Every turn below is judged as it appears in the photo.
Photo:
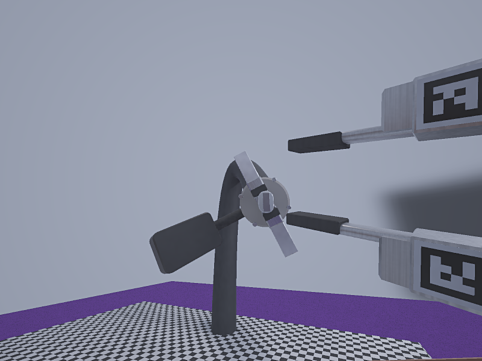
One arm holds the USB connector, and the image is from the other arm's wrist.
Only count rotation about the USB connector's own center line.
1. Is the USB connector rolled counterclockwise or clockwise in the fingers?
clockwise
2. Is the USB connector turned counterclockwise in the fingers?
no
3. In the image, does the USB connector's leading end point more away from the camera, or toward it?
toward
